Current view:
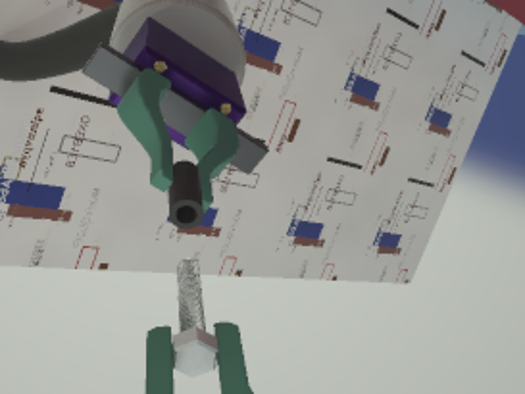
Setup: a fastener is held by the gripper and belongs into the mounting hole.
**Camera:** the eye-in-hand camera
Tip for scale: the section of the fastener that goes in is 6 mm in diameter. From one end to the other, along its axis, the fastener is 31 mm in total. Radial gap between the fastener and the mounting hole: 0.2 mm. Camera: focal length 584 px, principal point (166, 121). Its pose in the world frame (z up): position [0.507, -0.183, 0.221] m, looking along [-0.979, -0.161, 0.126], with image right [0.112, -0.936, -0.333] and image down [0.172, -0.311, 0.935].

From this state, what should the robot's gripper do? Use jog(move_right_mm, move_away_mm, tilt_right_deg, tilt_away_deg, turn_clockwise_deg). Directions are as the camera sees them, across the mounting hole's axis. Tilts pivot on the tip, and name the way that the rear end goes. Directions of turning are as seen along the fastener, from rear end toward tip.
jog(0.4, 1.1, -1, 1, 0)
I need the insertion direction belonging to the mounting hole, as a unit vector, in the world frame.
[-0.96, -0.02, -0.28]
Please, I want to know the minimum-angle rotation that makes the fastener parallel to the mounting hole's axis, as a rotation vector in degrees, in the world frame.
[0, -1, 0]
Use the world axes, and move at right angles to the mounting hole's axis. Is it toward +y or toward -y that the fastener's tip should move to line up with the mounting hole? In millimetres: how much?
-y, 1 mm
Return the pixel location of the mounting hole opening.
(186, 214)
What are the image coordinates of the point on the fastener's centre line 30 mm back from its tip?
(194, 355)
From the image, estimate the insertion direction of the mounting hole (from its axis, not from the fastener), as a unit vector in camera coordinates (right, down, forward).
[0.00, -0.42, 0.91]
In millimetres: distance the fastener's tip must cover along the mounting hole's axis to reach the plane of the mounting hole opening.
26 mm
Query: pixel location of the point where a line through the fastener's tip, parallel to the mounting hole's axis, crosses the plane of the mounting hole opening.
(184, 211)
